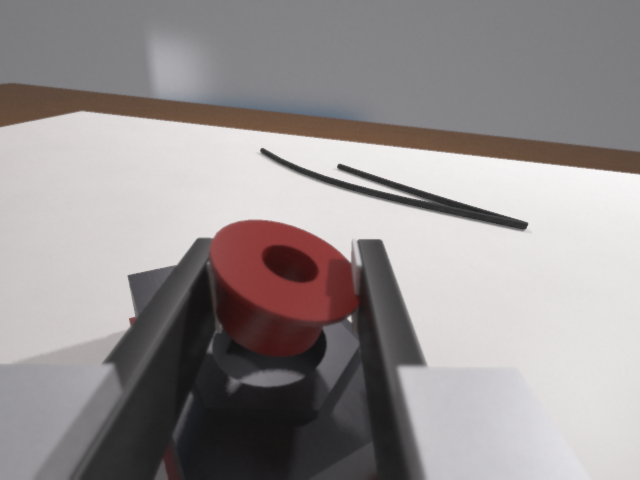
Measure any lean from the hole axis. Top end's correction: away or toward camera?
away

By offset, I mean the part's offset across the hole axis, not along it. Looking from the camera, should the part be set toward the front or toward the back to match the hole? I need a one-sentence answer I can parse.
It should be set toward the back.

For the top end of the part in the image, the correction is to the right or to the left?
left

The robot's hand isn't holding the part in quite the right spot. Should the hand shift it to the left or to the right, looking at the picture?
It should shift it to the right.
